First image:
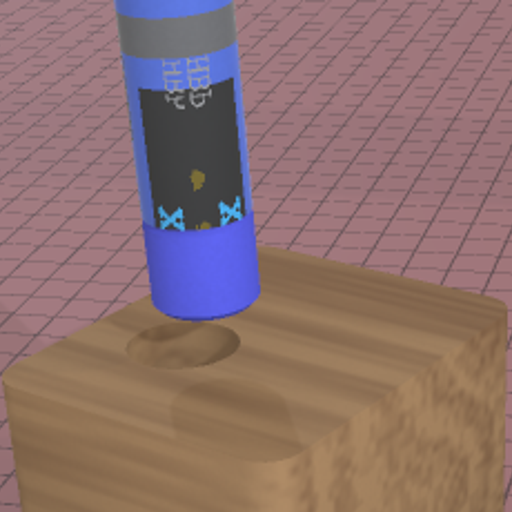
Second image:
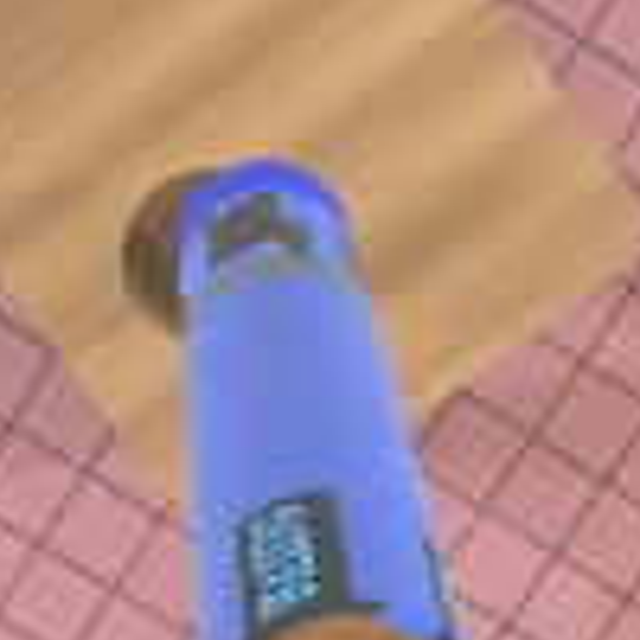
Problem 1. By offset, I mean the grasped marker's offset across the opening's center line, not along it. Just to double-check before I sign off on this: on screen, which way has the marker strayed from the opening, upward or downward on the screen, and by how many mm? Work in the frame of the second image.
Upward, 3.3 mm

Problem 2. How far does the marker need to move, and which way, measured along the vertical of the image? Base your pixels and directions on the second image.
3.3 mm toward the bottom

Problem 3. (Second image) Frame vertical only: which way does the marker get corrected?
Toward the bottom

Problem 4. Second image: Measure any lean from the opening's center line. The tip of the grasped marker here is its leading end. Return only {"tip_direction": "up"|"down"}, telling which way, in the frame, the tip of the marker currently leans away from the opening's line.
{"tip_direction": "up"}

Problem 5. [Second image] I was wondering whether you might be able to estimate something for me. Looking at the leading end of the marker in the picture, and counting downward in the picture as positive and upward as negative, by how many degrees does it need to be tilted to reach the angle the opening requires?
+2°

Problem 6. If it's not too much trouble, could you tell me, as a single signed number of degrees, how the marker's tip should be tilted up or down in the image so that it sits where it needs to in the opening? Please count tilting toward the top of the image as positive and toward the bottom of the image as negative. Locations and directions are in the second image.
-2°

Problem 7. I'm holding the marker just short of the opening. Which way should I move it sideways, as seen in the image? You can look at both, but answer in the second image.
Left.

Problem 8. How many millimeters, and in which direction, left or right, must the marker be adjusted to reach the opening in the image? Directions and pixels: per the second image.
4.5 mm, left

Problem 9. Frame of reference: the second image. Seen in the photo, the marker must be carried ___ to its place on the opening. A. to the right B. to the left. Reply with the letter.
B
